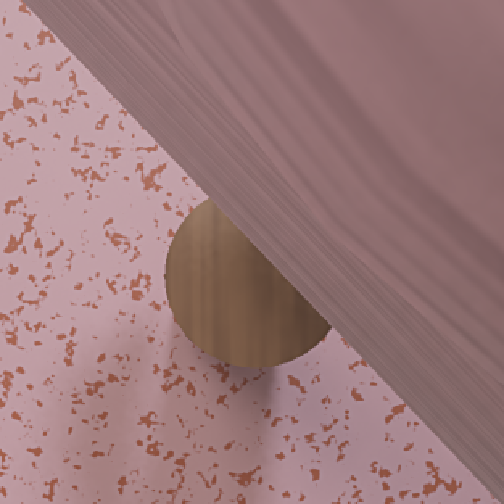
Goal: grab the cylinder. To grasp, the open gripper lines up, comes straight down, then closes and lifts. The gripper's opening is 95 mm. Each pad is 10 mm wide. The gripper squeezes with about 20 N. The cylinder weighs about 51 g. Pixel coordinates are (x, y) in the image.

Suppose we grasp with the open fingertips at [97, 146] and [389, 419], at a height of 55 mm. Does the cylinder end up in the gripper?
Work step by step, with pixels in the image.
Way in: clear.
The fingers overlap it by 41 mm from their tips.
Width at the pads: 34 mm
Once gripped, the pads press on it head-on.
Weight: about 51 g
Center of mass: [238, 292], 2 mm horizontally from the middle of where it's gripped
The pads can hold that.
Answer: Yes.
